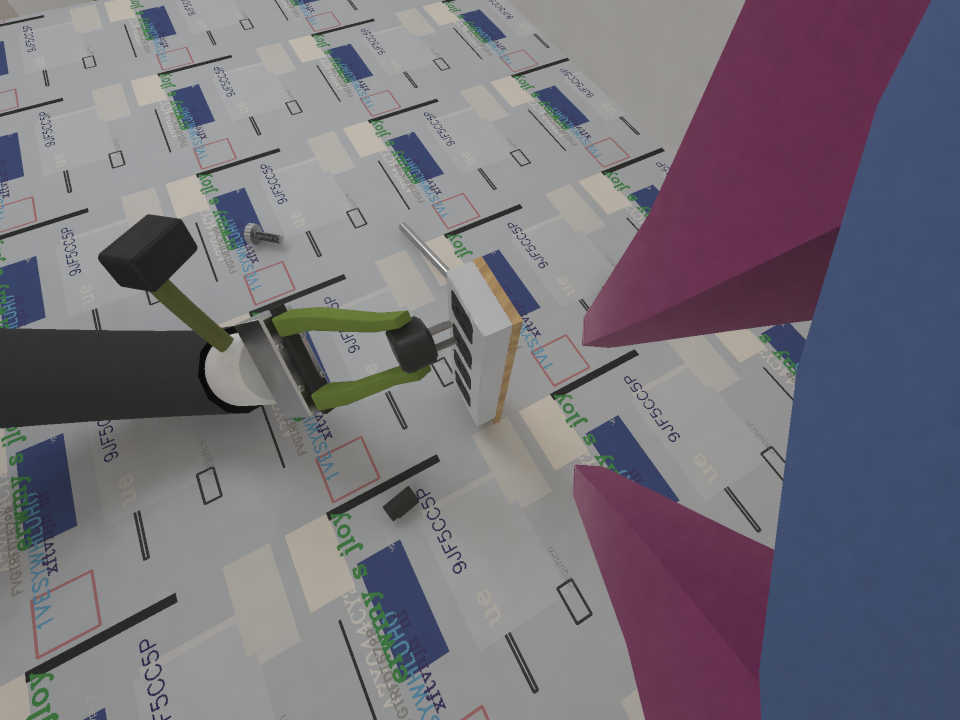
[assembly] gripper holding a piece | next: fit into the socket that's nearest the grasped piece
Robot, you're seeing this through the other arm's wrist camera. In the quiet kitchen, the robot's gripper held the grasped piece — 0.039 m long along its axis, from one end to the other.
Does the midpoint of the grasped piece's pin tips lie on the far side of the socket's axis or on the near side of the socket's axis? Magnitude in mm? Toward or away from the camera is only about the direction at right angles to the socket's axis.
Can't tell exactly from this view: somewhere between 12.0 mm to the near side and 1.0 mm to the far side. I'd look again from closer, or from another side.

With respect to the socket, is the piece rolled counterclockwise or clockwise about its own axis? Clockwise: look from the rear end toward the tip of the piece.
counterclockwise

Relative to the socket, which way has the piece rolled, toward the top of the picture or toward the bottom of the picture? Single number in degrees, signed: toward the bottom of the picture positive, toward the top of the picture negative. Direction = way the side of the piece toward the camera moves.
-28

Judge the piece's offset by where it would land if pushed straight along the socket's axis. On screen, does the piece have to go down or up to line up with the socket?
Up

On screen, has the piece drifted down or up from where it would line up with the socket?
Down

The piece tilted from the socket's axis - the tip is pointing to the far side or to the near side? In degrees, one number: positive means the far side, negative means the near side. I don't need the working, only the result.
0
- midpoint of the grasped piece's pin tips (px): (450, 328)
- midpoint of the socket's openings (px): (461, 317)
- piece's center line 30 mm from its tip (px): (406, 346)
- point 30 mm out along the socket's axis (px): (419, 335)
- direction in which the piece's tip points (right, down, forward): [0.89, -0.40, 0.23]
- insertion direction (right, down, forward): [0.89, -0.40, 0.23]
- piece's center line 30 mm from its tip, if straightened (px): (406, 346)
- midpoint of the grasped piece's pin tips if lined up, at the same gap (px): (447, 323)
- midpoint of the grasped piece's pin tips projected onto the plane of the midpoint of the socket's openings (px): (464, 322)
